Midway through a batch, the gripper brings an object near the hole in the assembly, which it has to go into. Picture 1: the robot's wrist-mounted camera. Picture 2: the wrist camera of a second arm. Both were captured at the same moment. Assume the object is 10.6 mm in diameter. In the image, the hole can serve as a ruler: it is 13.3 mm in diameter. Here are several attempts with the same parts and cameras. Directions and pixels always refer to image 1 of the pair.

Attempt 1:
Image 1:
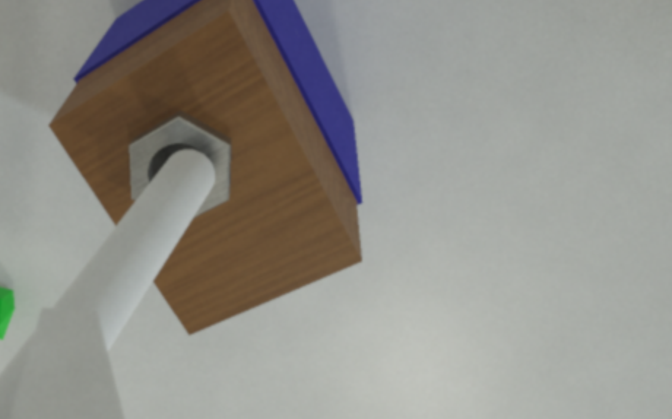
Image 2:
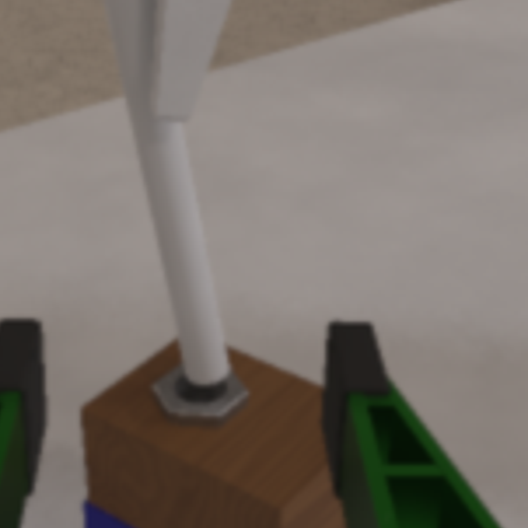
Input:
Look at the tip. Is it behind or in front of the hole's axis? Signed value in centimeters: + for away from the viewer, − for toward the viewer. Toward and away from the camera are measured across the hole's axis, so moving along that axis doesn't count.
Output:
-0.2
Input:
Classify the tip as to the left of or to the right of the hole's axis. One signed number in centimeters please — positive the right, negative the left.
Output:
+0.2
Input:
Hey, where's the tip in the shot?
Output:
(189, 174)

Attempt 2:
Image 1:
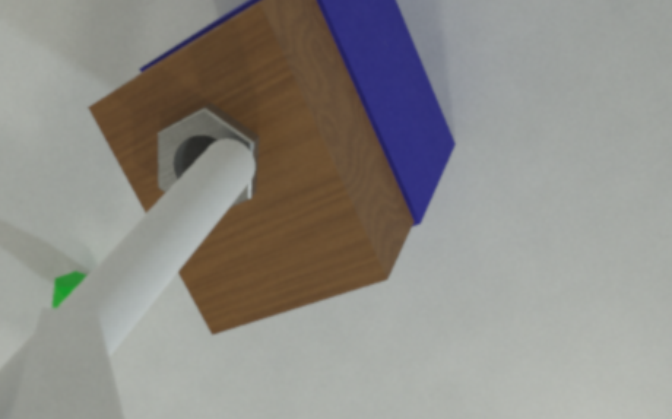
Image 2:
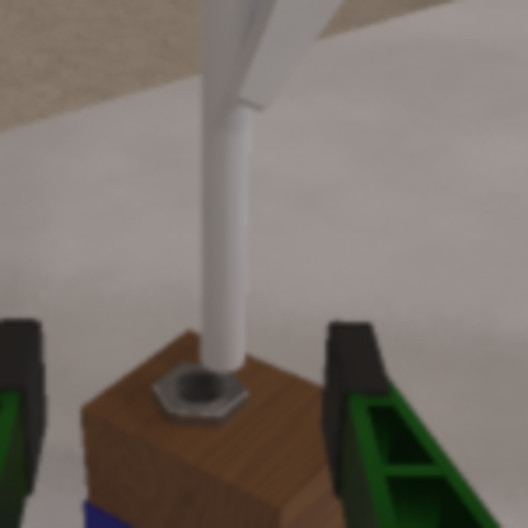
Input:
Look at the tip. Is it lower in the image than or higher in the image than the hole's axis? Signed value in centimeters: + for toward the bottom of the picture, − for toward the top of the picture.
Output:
-0.3
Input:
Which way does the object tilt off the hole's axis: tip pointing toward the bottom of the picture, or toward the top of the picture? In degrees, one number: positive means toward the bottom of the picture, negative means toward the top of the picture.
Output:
-3
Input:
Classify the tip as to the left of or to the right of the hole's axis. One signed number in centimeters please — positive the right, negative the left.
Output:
+0.7
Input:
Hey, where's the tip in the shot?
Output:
(229, 164)

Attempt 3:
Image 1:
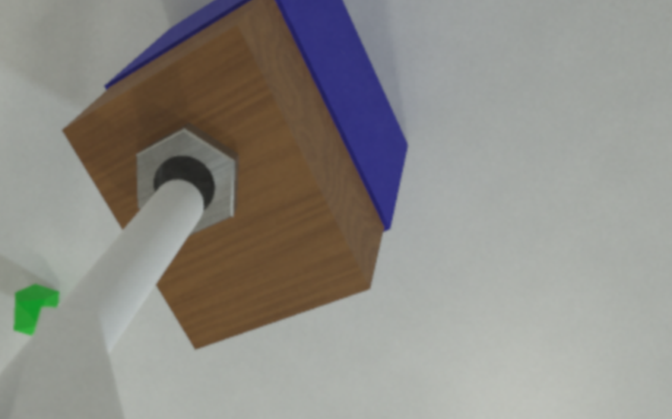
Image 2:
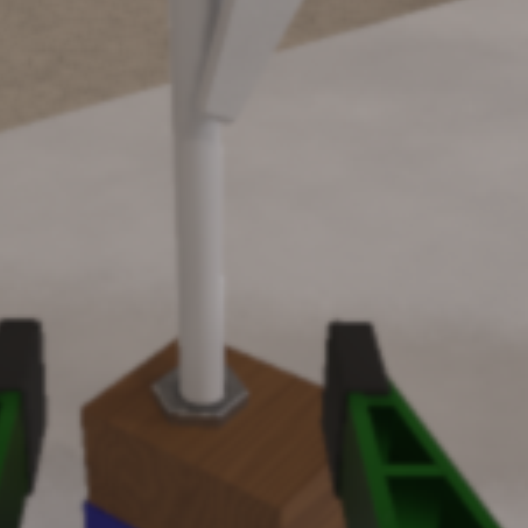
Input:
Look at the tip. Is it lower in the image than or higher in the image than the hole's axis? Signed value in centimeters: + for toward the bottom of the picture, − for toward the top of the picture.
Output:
+0.4
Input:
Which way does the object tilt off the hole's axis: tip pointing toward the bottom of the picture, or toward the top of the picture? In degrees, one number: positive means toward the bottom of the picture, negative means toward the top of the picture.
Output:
+5
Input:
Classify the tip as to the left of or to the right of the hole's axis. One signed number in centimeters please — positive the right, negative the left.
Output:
0.0
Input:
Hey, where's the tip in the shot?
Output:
(178, 204)
